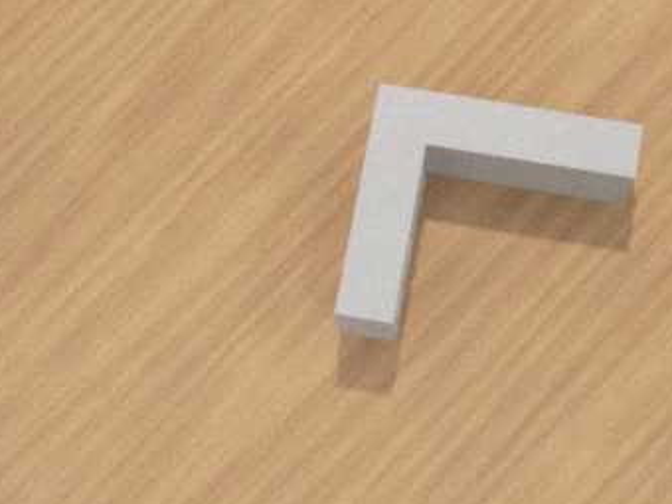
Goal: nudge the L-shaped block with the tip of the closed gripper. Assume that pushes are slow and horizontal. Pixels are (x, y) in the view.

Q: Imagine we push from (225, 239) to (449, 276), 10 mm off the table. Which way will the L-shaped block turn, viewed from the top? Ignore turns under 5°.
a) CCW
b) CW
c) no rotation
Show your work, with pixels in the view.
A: In the view, it goes mostly right.
The center of mass is at (454, 183).
The push's line passes below the center of mass.
Pushing right, below the center of mass, turns it counterclockwise.
Answer: a
